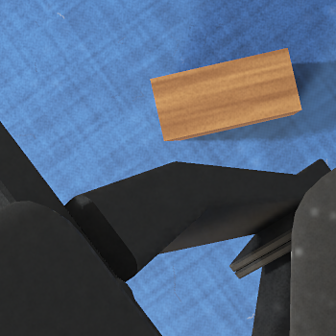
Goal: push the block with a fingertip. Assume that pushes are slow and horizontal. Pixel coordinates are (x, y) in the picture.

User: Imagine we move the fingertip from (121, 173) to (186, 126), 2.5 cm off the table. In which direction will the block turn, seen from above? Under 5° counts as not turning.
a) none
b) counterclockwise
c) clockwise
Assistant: a
